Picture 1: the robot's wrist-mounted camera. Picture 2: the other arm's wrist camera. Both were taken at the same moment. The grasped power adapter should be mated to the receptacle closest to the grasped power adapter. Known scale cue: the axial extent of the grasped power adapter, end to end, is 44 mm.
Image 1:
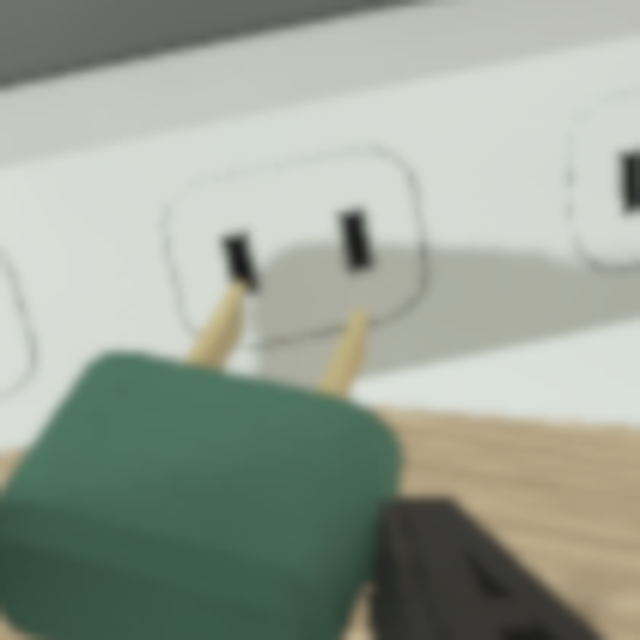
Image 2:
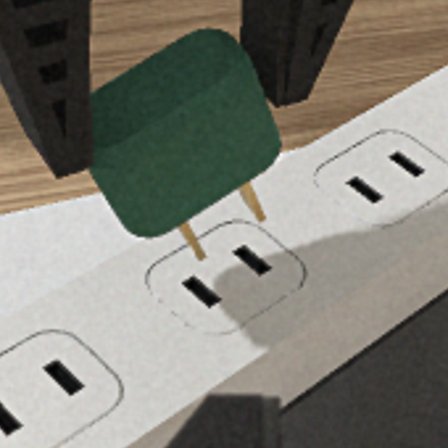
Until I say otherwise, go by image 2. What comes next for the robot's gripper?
Swing the grasped power adapter's rear end 17° to the right and 16° away from the viewer, pivoting on its leading end. Roll it 13° anticlockwise, as seen from its rear end. Move the grasped power adapter 1 mm to the right and 1 mm away from the viewer. Then guide it straight in.
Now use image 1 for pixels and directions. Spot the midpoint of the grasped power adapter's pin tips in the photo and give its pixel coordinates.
[299, 320]
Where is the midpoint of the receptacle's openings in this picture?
[298, 253]
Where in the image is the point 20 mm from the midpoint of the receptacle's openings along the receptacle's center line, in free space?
[323, 353]
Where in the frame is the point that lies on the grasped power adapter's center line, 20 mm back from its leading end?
[237, 440]
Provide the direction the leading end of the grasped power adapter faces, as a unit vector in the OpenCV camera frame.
[0.38, -0.48, 0.79]
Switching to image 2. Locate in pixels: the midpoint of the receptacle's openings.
[227, 275]
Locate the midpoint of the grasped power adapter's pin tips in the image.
[225, 229]
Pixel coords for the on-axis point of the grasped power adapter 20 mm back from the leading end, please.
[196, 171]
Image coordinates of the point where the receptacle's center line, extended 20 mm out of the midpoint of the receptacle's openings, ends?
[234, 198]
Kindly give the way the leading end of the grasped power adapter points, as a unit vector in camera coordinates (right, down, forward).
[0.18, 0.56, 0.81]
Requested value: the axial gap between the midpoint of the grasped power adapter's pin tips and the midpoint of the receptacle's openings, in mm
13
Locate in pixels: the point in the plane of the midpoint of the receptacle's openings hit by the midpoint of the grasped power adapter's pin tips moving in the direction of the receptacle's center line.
[220, 279]
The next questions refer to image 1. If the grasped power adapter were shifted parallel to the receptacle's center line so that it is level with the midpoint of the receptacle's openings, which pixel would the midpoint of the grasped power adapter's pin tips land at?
[283, 256]
